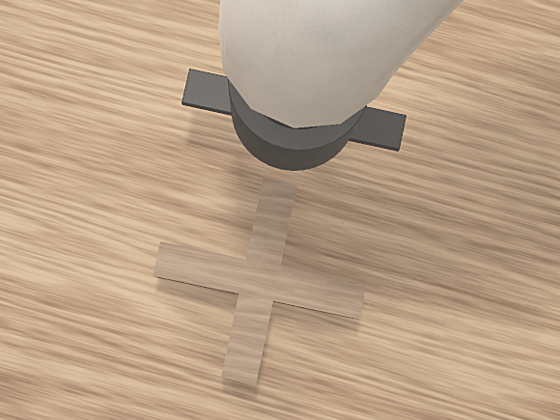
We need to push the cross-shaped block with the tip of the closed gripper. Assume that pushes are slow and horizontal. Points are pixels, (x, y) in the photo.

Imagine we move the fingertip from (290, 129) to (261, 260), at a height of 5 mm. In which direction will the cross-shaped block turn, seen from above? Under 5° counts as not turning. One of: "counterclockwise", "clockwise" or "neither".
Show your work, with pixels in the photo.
In the photo, it goes mostly down.
The center of mass is at (259, 281).
The push's line passes through the center of mass.
Pushing down, through the center of mass, slides it with almost no turn.
Answer: neither
